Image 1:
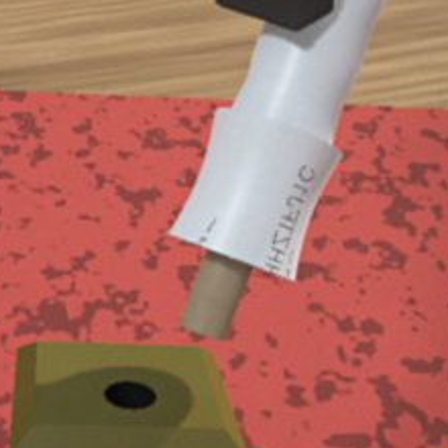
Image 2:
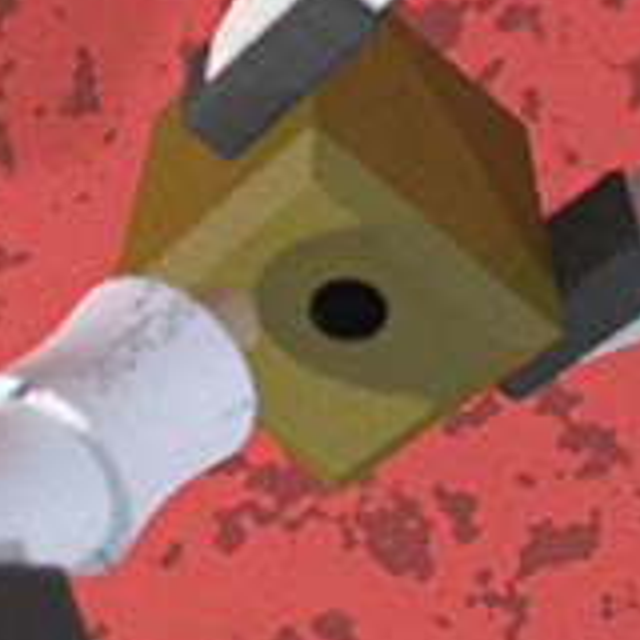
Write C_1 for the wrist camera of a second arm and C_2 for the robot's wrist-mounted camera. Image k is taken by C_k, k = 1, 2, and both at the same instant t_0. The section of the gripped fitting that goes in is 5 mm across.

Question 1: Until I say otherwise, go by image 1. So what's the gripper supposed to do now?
Swing the gripped fitting's tail end 15° to the left and 22° toward the viewer, pivoting on its tip. Move the gripped fitting 6.5 mm to the left and 4.7 mm toward the viewer. Then slide it straight in.
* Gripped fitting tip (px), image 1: (201, 332)
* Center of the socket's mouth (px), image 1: (130, 395)
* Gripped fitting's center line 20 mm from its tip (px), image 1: (272, 147)
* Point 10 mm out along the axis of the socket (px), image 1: (137, 304)
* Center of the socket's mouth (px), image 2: (348, 310)
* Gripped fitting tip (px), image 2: (226, 315)
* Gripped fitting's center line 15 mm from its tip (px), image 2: (98, 424)
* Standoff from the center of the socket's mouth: 5.4 mm
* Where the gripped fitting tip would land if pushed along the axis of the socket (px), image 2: (232, 275)
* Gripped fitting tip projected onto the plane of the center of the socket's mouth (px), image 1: (196, 378)
